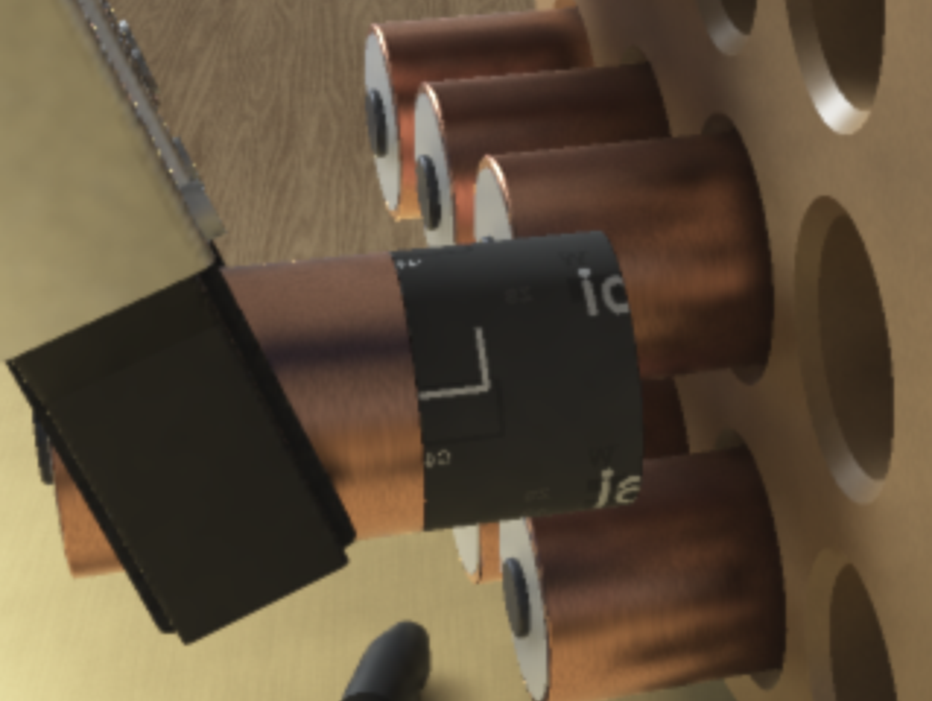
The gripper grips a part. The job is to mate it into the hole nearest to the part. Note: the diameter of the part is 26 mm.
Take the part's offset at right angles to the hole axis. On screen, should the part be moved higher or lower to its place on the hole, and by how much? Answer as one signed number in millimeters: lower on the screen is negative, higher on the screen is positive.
-1.3 mm
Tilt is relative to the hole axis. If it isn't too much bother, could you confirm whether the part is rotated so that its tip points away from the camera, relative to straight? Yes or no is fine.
No
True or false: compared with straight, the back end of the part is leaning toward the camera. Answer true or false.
false
